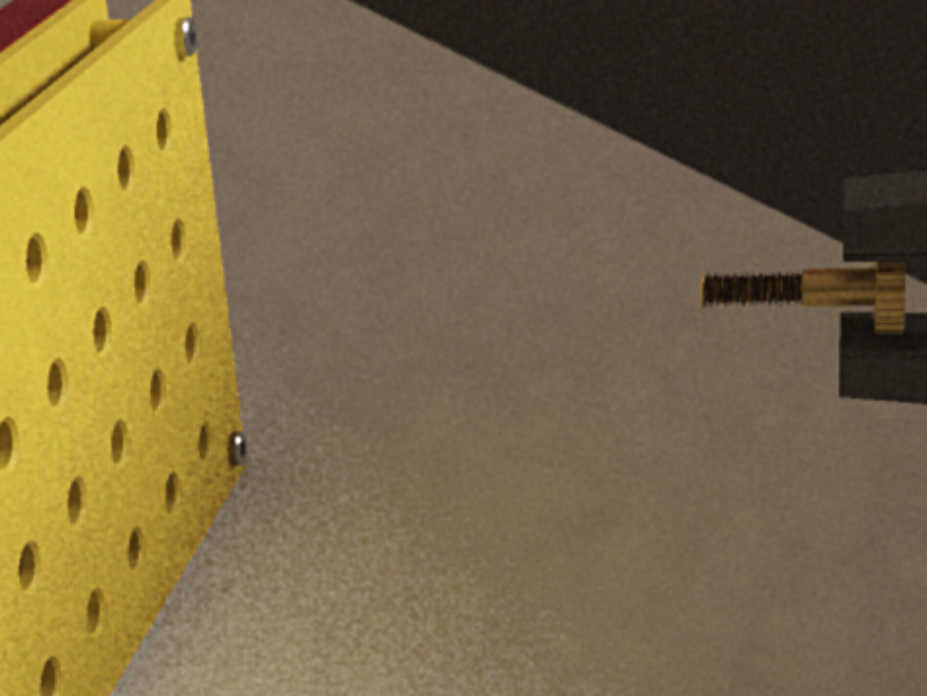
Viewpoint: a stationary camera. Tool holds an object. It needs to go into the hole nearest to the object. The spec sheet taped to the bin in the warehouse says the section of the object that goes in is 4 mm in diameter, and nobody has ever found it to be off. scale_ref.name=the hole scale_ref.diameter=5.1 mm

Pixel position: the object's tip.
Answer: (701, 289)
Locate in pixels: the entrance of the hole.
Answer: (37, 260)
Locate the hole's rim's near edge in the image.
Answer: (27, 260)
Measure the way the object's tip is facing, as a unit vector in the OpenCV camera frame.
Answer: [-0.98, 0.00, 0.22]
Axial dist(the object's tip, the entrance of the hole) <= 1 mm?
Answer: No
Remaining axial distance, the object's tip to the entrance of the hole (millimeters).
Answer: 72.2 mm
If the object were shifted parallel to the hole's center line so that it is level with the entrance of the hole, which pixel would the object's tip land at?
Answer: (43, 285)
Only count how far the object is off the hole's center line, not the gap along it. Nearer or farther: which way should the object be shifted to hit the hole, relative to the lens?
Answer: Nearer
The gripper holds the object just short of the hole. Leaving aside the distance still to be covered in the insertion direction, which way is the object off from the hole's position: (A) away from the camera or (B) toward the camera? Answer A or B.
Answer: A
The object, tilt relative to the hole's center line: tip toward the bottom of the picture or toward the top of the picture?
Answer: Down
